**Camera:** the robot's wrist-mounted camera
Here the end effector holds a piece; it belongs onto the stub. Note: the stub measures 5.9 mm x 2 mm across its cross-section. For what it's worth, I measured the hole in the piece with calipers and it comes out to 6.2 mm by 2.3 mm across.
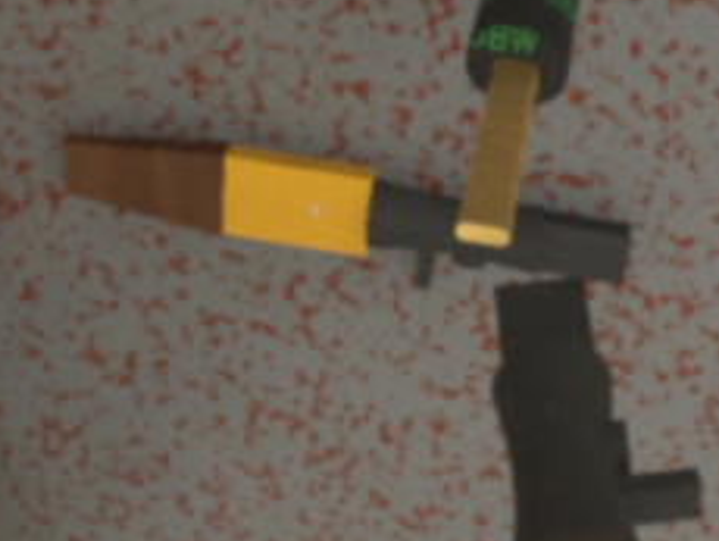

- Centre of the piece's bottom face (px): (540, 302)
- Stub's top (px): (482, 234)
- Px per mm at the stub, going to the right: 9.2
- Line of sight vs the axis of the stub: 26°
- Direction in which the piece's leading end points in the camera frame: [-0.10, -0.68, 0.73]
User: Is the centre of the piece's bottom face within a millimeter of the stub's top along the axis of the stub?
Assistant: Yes
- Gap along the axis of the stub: 1 mm
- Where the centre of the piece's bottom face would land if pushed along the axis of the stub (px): (541, 298)
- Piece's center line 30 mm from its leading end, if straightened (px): (520, 448)
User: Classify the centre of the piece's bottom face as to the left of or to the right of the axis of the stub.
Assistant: Right
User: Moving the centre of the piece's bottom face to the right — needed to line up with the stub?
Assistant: No
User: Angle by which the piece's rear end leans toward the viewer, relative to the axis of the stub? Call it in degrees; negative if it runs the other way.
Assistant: -2
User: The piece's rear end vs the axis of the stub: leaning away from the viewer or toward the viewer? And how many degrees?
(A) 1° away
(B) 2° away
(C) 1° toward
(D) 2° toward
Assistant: B
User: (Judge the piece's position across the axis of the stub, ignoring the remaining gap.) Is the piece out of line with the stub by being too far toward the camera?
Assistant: No
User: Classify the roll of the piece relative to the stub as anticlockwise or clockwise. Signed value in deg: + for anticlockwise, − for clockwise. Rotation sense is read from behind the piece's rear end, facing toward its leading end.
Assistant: 13
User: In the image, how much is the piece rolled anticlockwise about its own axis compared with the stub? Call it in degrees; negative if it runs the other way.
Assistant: 13
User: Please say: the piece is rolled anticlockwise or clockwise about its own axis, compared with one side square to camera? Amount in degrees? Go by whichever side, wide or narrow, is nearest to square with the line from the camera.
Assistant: Clockwise, 2°
